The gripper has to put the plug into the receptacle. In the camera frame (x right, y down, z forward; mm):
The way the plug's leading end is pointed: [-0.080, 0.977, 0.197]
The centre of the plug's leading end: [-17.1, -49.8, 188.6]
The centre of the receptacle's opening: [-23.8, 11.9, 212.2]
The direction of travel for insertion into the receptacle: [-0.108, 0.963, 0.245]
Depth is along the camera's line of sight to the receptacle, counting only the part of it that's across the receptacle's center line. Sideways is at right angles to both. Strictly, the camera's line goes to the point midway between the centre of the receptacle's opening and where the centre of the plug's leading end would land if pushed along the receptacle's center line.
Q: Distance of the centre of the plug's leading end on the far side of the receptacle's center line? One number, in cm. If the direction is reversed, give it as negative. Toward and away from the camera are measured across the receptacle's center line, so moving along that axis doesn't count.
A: -0.76
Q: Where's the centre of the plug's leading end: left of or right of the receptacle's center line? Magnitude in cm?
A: left, 0.11 cm
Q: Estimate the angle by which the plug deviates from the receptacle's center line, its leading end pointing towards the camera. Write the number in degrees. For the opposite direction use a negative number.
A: 3
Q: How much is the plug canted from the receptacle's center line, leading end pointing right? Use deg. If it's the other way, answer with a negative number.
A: 1
